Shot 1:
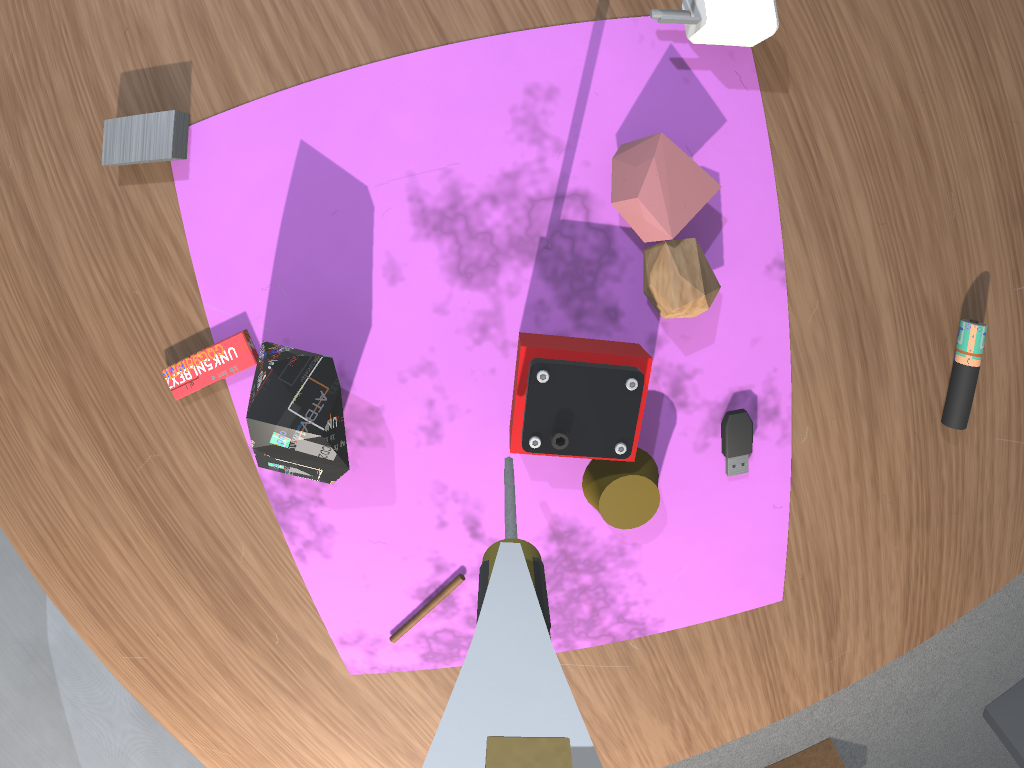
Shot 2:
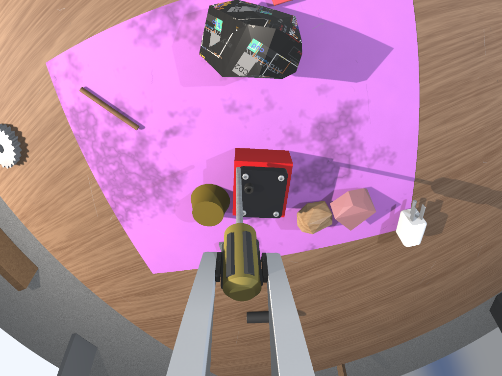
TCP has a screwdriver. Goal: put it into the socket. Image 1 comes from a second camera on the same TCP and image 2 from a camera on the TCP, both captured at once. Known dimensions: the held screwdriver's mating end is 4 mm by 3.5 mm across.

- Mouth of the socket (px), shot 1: [560, 441]
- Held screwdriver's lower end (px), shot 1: [508, 460]
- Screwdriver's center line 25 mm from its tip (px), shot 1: [509, 486]
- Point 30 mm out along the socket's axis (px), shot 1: [568, 474]
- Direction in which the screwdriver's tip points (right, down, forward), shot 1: [-0.02, -0.27, 0.96]
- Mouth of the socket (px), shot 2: [249, 190]
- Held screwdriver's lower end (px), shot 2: [238, 168]
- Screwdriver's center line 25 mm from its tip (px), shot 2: [238, 185]
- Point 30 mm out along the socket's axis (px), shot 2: [249, 212]
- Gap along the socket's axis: 1.8 mm
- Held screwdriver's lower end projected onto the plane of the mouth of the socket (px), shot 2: [238, 167]
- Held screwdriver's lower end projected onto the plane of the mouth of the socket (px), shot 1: [508, 458]
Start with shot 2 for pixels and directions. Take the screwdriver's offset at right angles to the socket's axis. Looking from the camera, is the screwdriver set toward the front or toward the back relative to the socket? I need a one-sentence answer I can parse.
It is set toward the front.
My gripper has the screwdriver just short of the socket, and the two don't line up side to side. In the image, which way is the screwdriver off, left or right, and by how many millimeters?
Left, 8.8 mm
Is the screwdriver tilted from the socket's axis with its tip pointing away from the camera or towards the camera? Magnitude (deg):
0 degrees
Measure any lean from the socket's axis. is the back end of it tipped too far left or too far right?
right
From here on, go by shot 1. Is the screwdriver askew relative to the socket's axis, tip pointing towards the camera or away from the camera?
Away
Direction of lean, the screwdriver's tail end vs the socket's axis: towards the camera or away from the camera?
Towards
